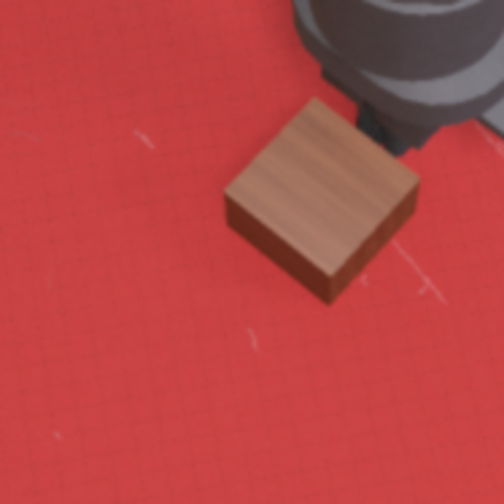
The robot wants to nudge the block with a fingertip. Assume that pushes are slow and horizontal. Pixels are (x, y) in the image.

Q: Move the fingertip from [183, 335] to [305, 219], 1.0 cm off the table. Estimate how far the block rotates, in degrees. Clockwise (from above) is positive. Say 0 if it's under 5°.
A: 0
